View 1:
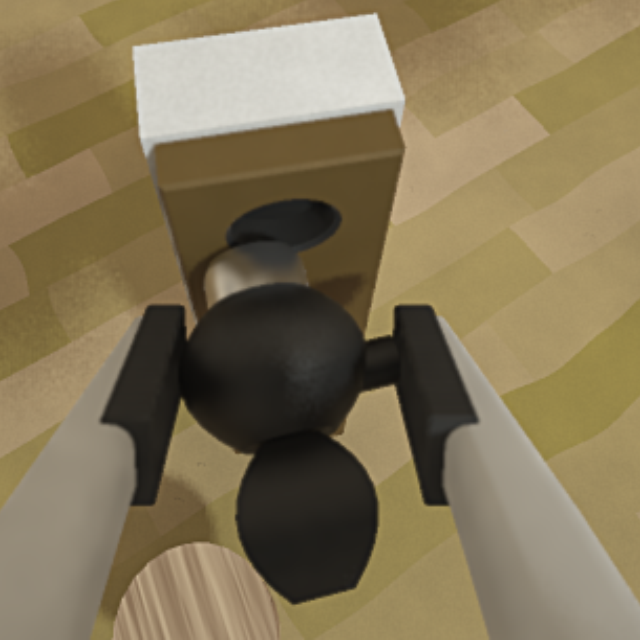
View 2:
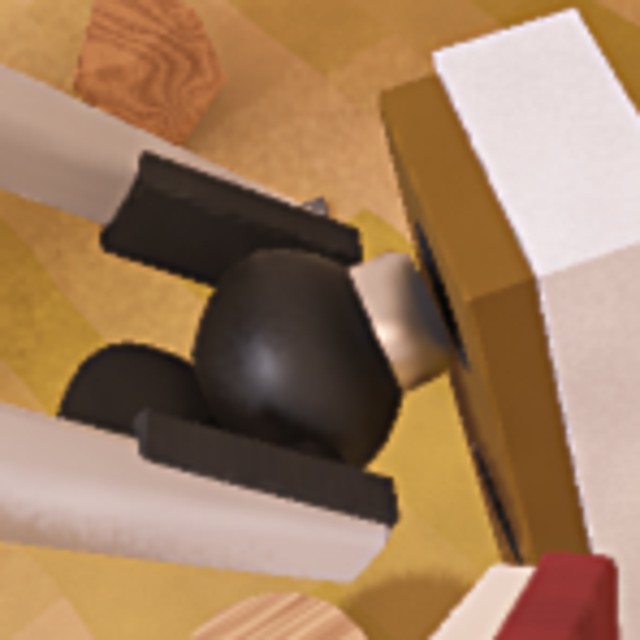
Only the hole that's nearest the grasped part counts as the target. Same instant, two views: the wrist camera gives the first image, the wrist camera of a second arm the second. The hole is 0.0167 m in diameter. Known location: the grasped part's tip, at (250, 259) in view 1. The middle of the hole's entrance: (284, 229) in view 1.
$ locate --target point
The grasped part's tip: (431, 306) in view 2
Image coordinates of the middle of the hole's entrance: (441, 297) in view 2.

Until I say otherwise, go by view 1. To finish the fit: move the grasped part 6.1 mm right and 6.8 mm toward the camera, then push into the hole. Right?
Not yet. Tilt the grasped part's rear end 2° left and 4° toward the camera, pivoting on its leading end. Then make that move, and push it straight in.
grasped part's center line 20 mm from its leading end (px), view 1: (277, 381)
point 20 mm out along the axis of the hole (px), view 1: (308, 352)
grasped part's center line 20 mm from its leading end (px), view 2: (280, 376)
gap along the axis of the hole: 0.8 mm
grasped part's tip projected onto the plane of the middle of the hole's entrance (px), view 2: (437, 304)
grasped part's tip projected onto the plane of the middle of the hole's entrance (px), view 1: (250, 255)
